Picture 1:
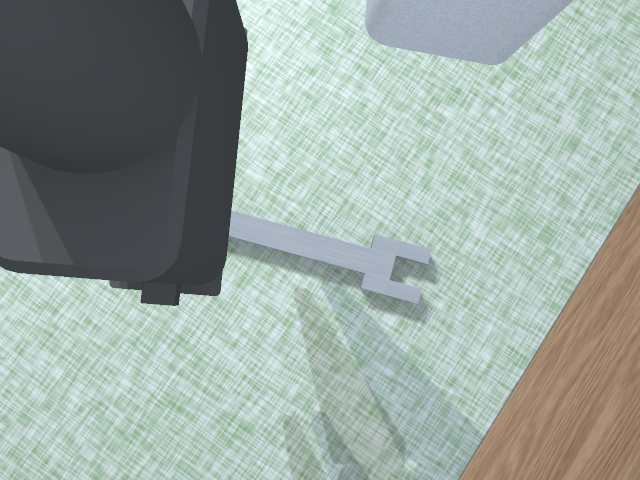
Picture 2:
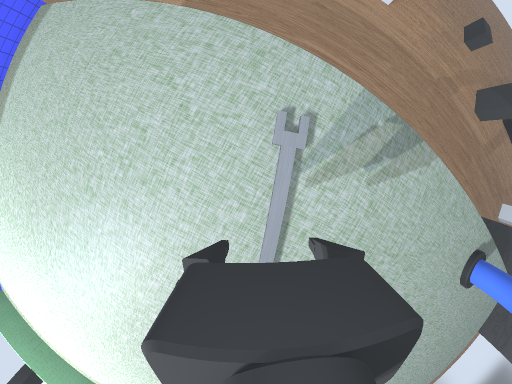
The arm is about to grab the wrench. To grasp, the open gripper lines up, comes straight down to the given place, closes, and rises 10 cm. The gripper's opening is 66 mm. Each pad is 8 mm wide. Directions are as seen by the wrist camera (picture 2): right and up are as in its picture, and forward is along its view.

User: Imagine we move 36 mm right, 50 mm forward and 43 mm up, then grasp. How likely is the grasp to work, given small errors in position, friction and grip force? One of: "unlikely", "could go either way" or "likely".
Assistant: likely
